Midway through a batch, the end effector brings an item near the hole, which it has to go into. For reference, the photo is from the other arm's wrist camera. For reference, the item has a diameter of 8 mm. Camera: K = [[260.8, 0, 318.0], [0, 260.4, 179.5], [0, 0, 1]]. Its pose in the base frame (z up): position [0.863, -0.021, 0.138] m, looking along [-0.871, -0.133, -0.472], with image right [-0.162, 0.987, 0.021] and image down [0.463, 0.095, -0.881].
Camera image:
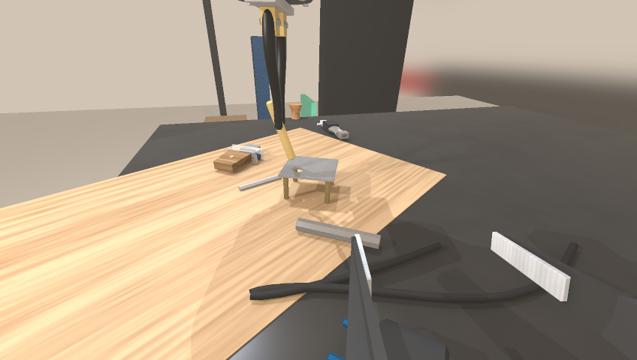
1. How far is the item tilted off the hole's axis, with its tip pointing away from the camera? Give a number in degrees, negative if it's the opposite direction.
-2.6

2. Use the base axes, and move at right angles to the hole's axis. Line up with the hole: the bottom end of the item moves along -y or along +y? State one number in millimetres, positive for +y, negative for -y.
+7

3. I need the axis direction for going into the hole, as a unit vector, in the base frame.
[0.00, 0.00, -1.00]

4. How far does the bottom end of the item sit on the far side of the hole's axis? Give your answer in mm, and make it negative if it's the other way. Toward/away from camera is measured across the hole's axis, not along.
+6

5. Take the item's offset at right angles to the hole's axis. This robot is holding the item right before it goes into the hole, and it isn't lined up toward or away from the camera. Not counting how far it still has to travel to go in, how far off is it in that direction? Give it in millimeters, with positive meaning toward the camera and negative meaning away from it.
-6 mm

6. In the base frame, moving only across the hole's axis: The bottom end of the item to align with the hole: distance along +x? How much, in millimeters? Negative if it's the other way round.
+5

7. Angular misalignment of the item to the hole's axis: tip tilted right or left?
right

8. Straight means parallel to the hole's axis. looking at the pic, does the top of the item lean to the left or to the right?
left

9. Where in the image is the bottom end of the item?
[292, 158]

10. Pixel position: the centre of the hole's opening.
[298, 169]

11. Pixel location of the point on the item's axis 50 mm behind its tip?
[272, 108]

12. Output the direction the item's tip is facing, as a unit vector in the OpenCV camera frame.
[0.30, 0.85, 0.44]

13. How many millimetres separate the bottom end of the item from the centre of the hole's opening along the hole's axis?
9 mm

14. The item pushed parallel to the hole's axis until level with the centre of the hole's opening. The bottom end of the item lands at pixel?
[292, 167]

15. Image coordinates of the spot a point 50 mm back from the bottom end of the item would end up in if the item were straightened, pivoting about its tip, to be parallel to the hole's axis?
[290, 106]
